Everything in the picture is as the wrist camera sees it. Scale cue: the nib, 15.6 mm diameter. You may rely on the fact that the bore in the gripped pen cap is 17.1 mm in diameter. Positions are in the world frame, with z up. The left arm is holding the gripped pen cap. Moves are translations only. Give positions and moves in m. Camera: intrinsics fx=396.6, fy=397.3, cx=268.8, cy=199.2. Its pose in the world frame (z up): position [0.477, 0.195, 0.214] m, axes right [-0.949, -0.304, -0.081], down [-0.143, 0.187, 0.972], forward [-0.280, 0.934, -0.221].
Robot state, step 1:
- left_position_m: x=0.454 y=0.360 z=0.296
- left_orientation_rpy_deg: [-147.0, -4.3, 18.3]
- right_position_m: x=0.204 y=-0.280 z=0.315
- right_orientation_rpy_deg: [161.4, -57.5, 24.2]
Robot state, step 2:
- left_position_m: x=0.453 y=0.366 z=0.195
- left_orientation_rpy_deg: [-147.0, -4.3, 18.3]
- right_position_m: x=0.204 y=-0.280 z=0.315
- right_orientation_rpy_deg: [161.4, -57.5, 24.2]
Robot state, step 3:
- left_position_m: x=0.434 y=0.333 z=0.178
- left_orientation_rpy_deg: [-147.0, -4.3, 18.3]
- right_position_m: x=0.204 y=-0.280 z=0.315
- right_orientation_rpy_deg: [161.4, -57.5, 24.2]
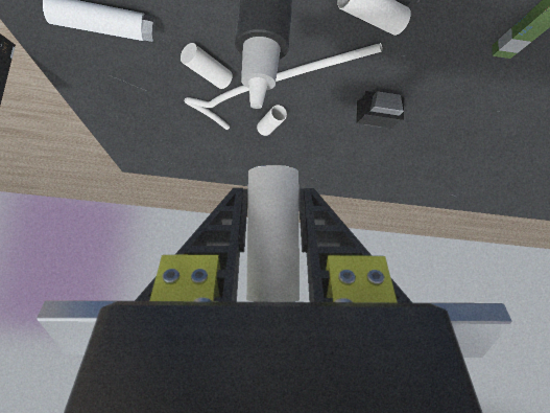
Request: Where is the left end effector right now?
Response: x=0.434 y=0.333 z=0.178
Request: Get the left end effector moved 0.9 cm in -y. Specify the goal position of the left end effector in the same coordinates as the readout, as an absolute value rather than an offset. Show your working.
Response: Now at x=0.434 y=0.333 z=0.178
Move by x=0.000 y=-0.009 z=0.000
x: 0.434 + 0.000 = 0.434
y: 0.333 - 0.009 = 0.324
z: 0.178 + 0.000 = 0.178
Answer: x=0.434 y=0.324 z=0.178
